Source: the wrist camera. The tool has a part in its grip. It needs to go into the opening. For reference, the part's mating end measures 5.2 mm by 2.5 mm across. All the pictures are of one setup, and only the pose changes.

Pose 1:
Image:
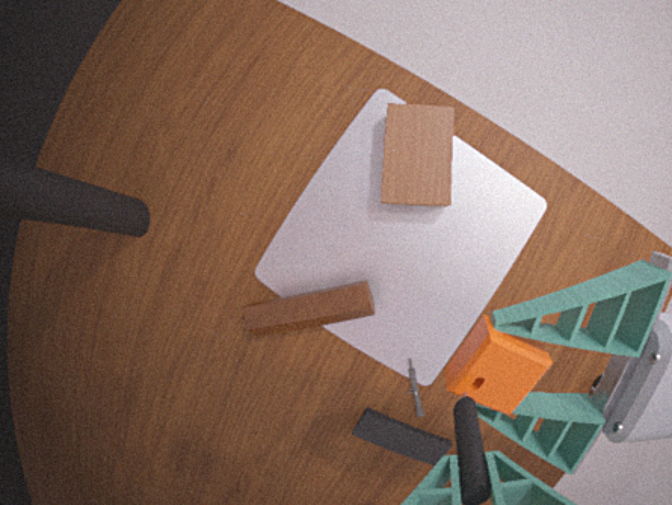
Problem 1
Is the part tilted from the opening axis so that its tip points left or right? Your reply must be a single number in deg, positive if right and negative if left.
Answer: -1

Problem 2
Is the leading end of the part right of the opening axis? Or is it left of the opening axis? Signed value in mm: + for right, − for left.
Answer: -5.4
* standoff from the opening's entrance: 0.2 mm

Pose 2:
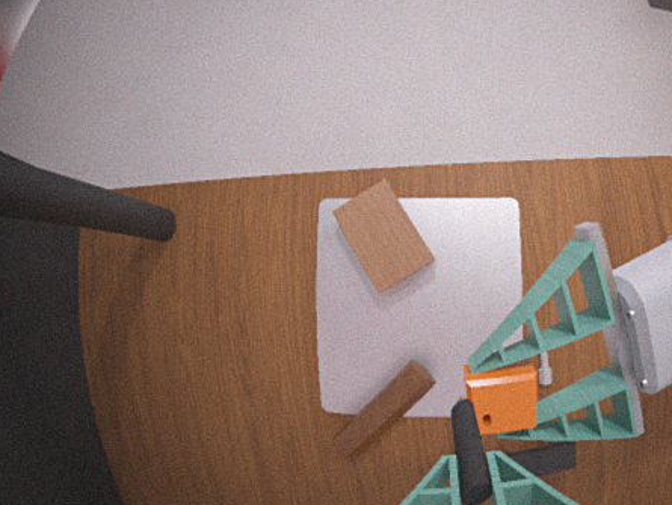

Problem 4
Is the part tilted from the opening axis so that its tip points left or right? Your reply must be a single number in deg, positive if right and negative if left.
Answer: -1

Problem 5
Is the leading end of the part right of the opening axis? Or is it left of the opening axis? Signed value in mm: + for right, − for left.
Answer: -7.9
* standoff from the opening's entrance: 7.5 mm

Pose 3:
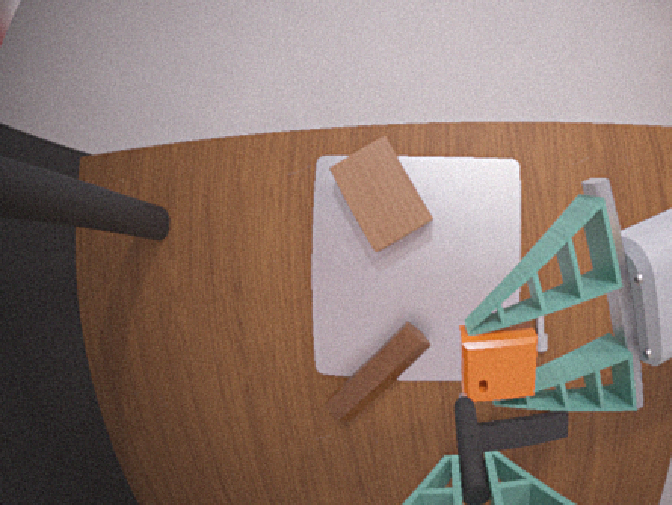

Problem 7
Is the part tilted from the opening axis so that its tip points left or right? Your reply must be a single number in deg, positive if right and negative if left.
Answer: 0

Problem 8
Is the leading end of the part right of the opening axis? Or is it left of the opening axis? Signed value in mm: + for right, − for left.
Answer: -7.5
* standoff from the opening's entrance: 6.5 mm

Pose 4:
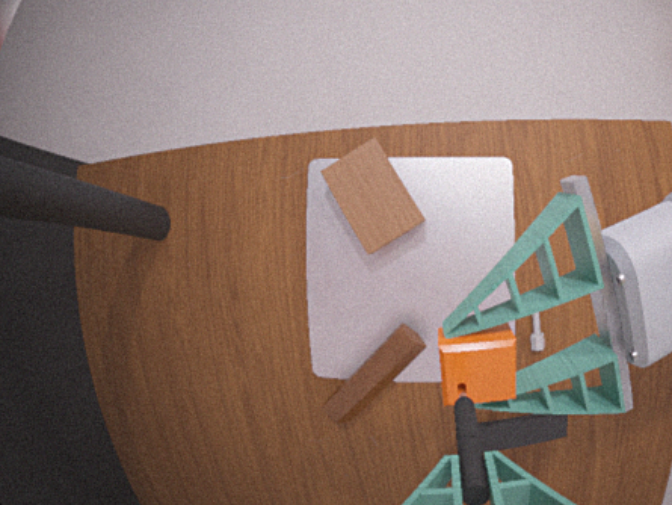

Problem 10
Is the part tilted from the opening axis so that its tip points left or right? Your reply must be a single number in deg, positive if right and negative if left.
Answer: 0

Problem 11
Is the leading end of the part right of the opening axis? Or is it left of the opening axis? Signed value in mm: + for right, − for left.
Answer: 0.0
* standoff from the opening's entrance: 5.3 mm

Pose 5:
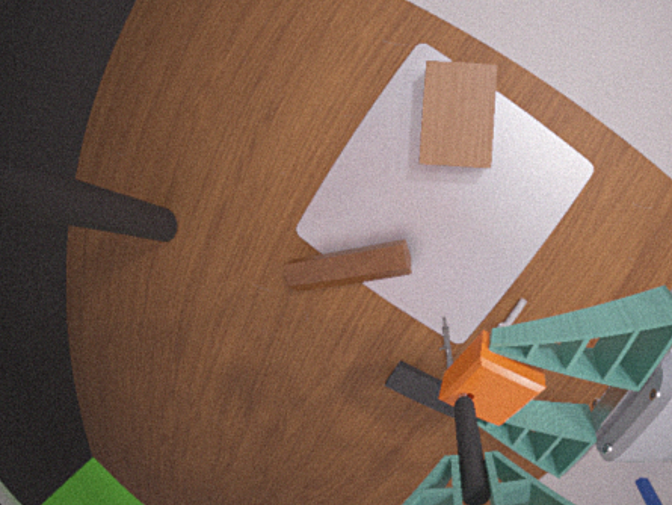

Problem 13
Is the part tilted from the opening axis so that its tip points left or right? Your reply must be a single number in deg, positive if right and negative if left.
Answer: -9

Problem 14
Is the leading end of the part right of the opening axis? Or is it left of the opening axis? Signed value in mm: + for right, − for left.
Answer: -1.5
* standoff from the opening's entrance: 0.7 mm

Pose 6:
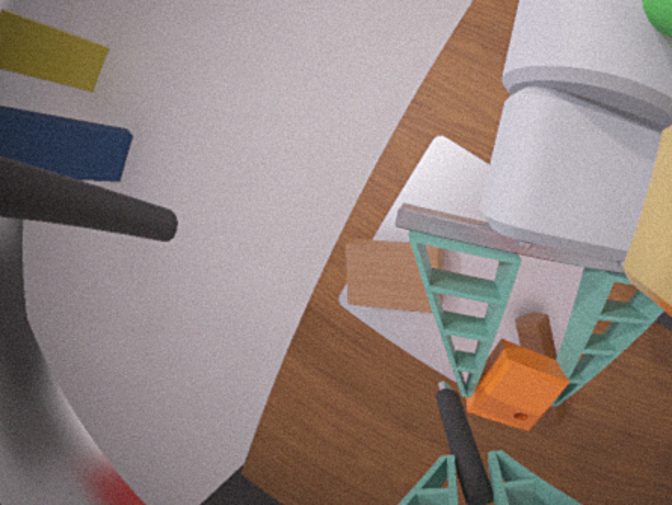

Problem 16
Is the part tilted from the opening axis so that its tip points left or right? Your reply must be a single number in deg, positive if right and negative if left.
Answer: -10

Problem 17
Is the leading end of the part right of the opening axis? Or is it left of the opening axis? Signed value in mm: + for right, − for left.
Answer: -24.0
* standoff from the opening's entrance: 0.8 mm

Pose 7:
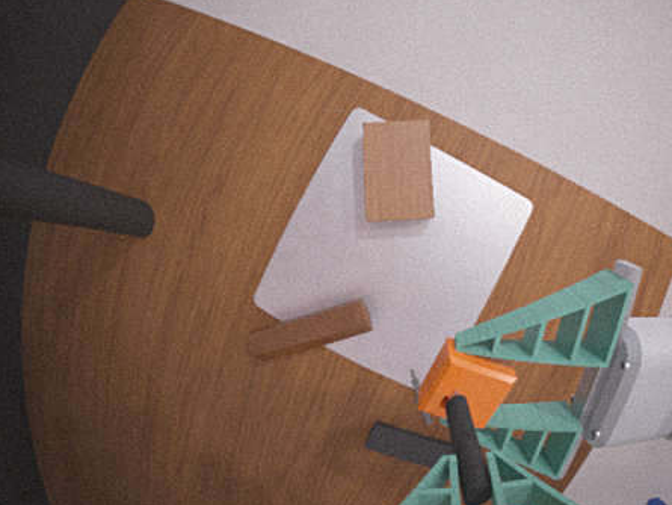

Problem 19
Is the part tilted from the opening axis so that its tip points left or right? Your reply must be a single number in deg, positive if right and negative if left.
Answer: -5

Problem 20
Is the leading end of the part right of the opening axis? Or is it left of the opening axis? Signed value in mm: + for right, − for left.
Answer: 3.1
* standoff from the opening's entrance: 3.2 mm
